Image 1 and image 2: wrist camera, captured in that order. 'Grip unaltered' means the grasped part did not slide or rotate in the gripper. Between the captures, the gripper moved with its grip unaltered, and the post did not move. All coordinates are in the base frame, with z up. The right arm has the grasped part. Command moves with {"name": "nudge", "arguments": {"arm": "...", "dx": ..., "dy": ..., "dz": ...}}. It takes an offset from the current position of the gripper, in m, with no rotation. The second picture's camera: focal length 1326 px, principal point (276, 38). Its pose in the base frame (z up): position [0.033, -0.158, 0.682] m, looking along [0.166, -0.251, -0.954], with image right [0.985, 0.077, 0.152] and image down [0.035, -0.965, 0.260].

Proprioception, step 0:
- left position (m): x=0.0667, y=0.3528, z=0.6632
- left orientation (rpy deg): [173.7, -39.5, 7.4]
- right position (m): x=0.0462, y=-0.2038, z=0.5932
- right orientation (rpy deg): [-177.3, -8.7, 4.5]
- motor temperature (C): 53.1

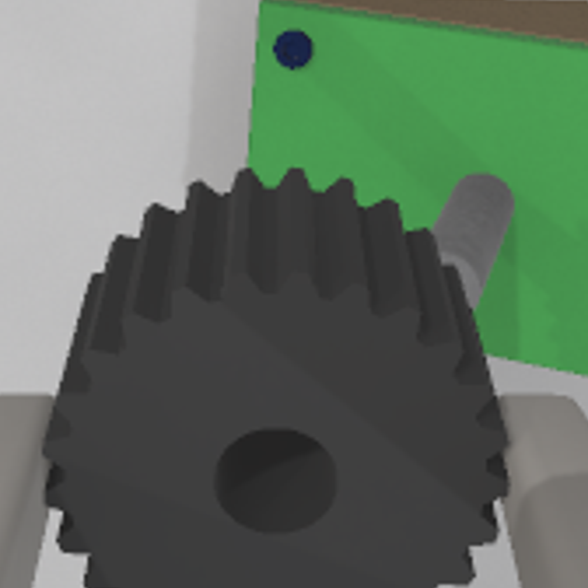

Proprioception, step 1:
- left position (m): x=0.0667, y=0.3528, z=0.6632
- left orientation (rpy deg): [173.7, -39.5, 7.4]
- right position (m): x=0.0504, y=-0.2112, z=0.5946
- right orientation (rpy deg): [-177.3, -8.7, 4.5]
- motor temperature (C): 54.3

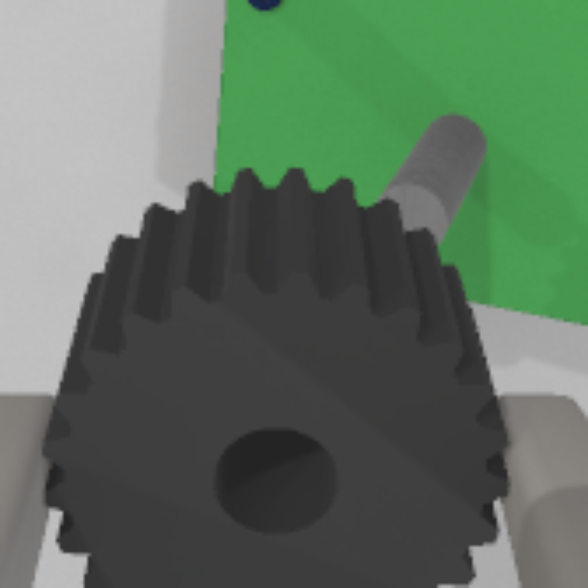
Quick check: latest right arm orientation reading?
[-177.3, -8.7, 4.5]

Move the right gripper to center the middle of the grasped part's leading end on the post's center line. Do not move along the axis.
{"name": "nudge", "arguments": {"arm": "right", "dx": 0.0027, "dy": -0.0028, "dz": 0.0013}}

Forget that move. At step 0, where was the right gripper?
x=0.0462, y=-0.2038, z=0.5932
